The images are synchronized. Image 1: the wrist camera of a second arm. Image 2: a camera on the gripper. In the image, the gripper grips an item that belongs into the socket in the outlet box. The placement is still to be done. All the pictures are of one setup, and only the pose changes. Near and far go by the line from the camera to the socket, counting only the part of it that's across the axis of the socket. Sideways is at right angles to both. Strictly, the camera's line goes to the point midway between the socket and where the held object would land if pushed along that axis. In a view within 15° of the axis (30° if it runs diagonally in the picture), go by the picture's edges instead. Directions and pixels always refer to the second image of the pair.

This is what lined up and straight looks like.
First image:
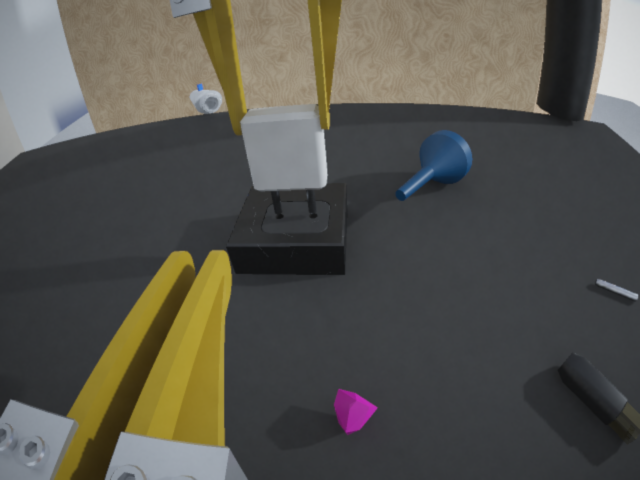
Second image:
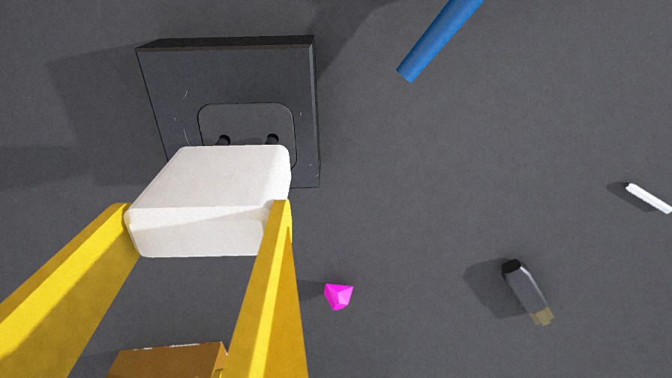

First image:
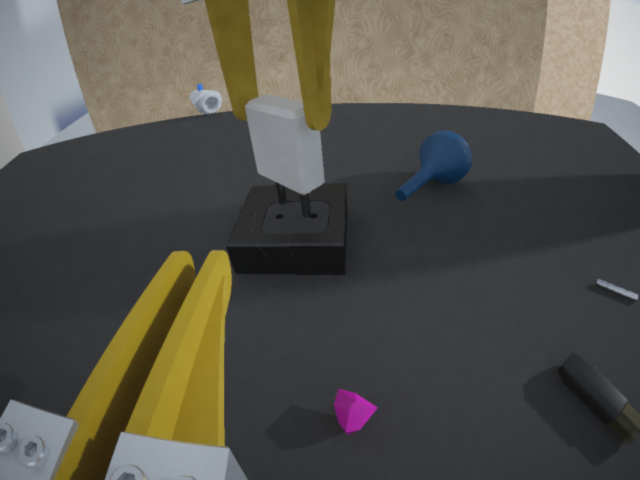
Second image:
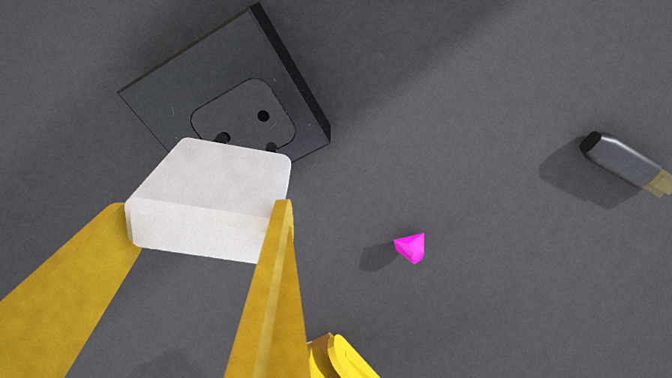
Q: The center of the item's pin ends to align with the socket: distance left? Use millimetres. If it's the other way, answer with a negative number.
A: 3.9
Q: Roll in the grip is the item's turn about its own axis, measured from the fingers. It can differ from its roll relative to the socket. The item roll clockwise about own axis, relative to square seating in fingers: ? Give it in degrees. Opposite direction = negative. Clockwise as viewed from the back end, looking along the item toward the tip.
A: 13
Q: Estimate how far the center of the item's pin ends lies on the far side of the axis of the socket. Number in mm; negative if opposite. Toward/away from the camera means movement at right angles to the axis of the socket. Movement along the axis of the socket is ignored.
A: 1.4
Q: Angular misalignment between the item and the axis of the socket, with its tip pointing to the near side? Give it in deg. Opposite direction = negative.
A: 0

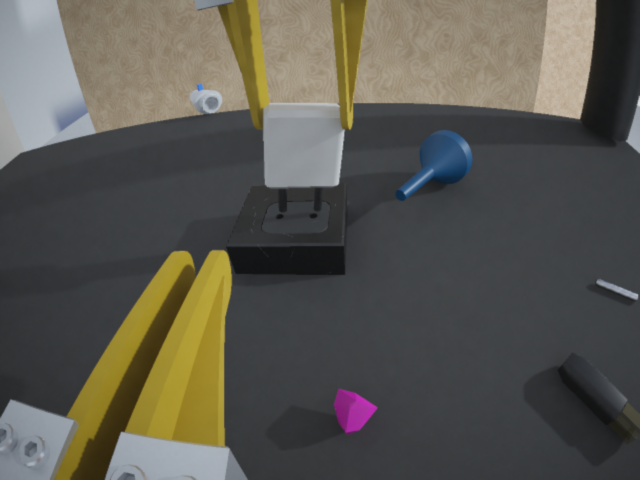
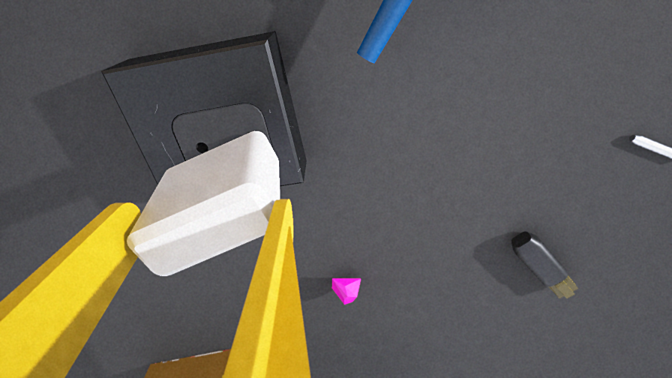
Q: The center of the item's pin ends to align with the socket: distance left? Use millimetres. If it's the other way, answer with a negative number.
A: 1.7
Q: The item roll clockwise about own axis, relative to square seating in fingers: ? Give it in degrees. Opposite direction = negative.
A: -21
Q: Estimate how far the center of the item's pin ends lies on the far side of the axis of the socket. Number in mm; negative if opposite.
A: -2.0
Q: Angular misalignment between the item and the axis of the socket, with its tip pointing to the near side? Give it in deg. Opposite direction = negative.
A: -6

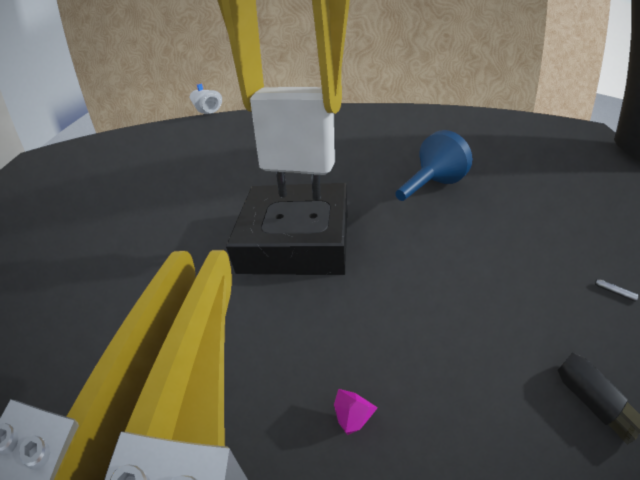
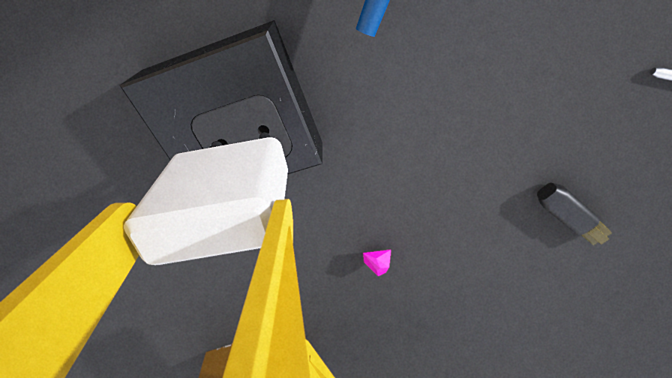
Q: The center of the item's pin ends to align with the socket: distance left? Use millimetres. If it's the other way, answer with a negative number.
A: 0.1
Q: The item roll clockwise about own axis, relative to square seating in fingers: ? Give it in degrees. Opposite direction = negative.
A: -8
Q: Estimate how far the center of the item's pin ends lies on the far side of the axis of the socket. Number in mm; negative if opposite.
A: -3.9
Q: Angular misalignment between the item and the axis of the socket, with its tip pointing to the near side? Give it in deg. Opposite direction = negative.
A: -3

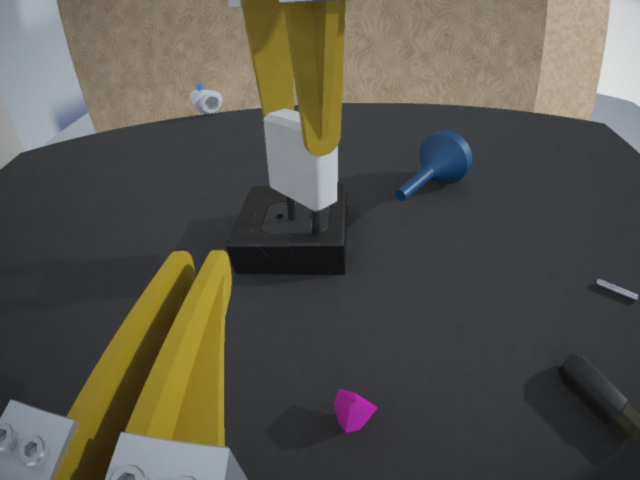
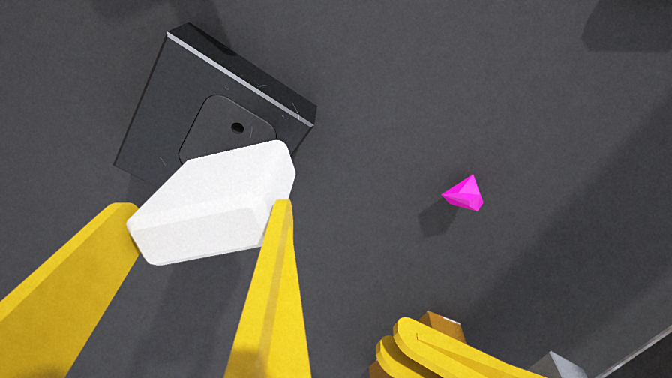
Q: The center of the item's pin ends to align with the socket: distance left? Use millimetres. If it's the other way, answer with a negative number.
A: 9.4
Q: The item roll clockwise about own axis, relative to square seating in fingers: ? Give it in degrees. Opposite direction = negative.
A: -13
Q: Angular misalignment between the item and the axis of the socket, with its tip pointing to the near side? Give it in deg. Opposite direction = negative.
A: -4

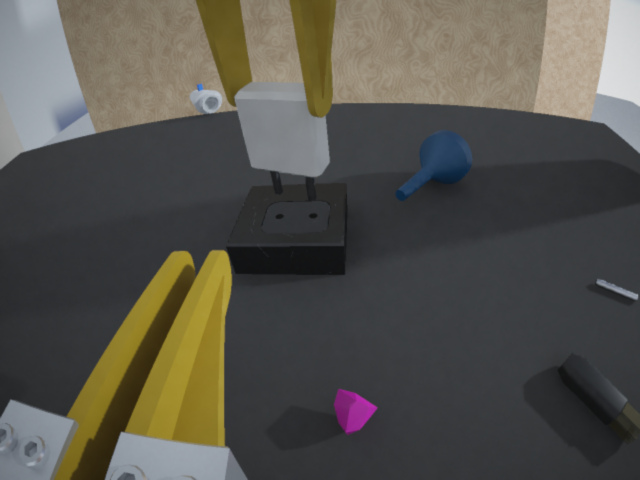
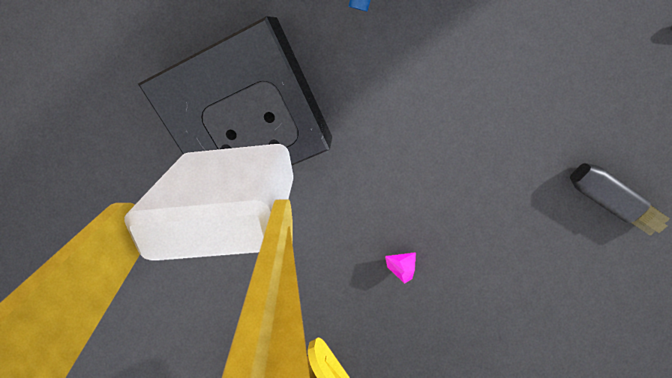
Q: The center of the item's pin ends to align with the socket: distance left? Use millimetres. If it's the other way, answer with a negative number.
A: 4.3
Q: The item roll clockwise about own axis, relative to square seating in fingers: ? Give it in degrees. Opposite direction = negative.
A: -5
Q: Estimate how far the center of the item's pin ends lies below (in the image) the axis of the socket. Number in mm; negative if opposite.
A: 3.7
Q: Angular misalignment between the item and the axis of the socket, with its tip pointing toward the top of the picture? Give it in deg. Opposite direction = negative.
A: 5
